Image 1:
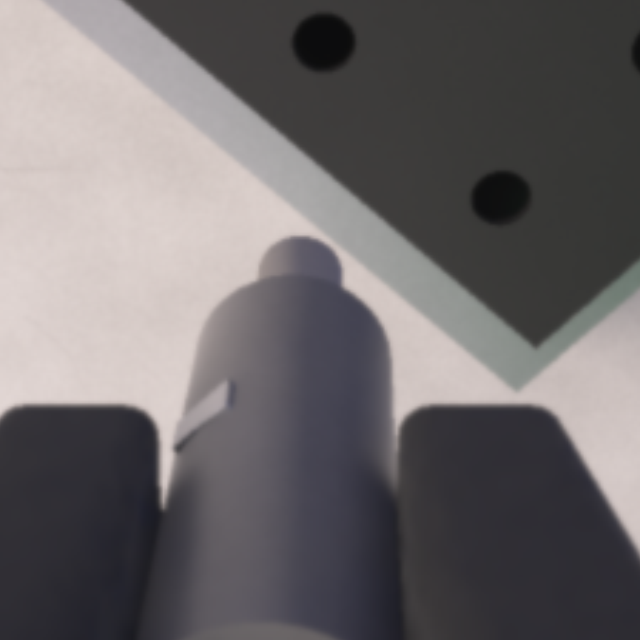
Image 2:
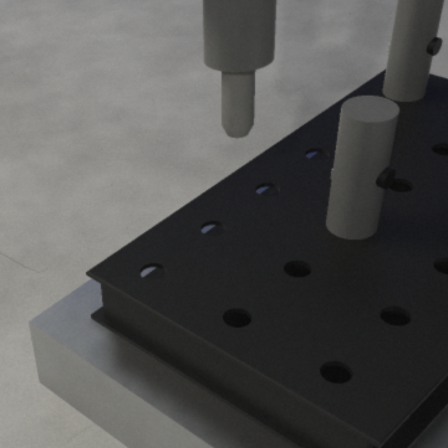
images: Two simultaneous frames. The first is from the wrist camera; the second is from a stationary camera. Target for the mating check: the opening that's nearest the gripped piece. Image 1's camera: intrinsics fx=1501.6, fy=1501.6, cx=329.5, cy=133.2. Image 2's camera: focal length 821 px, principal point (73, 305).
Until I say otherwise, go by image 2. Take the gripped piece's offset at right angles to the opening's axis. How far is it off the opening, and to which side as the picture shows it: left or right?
1.9 mm to the left
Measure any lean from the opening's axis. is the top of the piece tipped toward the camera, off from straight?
no
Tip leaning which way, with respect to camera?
Toward the camera.
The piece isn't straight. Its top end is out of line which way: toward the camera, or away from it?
away
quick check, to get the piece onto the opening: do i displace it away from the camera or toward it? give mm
toward the camera, 0.9 mm
